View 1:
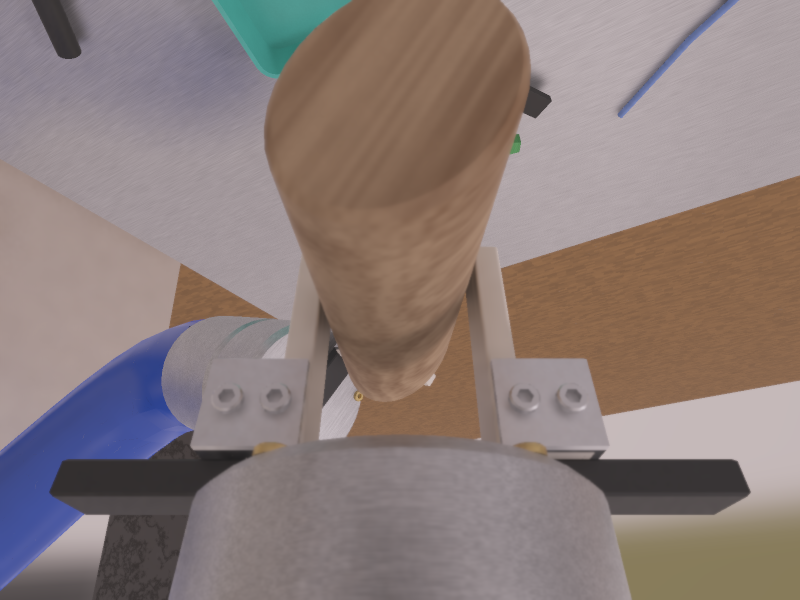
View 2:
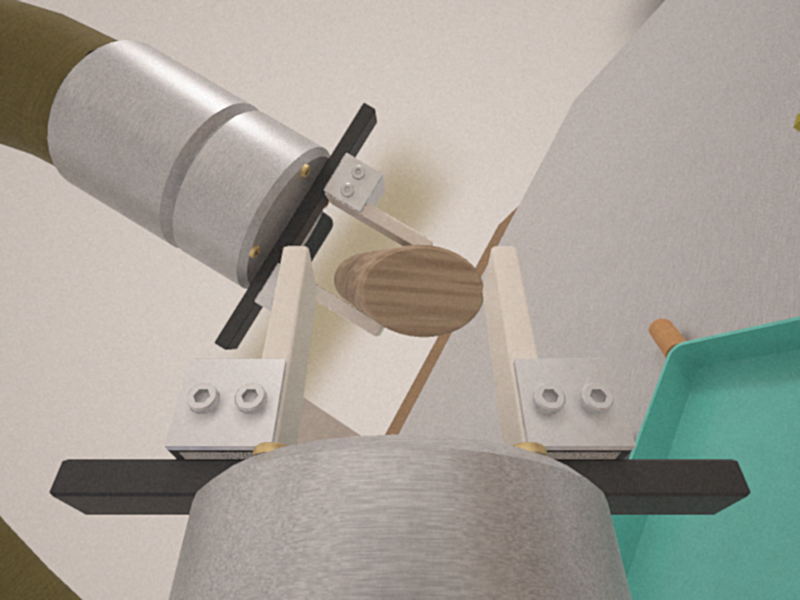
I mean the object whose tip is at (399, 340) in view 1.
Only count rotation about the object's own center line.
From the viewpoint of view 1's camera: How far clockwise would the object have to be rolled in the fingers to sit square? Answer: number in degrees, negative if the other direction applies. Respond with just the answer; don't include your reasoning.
-28

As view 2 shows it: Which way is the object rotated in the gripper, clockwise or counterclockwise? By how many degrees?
28 degrees counterclockwise

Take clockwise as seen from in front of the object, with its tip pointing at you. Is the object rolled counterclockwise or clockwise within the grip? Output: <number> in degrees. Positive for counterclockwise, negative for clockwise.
28

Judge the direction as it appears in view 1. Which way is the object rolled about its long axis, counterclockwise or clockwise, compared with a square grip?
clockwise

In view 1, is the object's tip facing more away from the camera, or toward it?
away
